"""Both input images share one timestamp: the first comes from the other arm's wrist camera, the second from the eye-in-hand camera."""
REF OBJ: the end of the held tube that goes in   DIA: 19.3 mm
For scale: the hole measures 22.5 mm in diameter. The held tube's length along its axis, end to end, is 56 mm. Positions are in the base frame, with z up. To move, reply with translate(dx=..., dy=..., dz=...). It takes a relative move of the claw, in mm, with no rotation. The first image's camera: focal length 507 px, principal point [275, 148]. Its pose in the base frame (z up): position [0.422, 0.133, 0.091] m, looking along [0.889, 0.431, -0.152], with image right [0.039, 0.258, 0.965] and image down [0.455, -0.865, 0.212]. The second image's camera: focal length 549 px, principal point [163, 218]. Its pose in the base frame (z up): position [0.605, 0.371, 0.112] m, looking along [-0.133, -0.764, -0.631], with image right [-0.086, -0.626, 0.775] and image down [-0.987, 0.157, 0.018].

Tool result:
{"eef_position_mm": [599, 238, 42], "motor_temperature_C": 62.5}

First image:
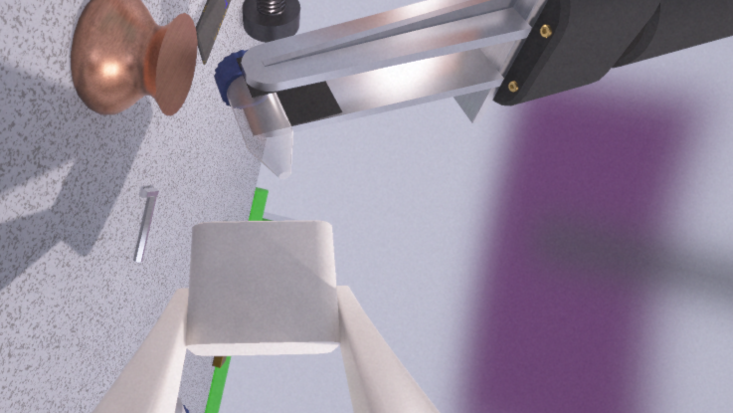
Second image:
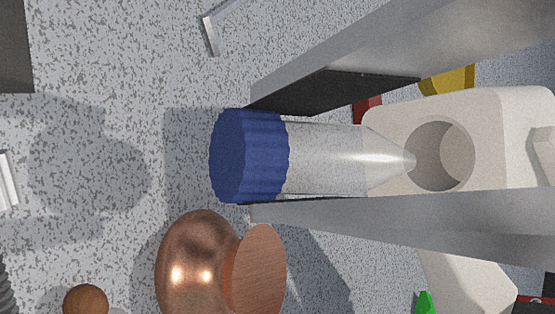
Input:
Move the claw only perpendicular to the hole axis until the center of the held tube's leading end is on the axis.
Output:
translate(dx=0, dy=-2, dz=-6)
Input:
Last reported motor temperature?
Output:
62.5 C
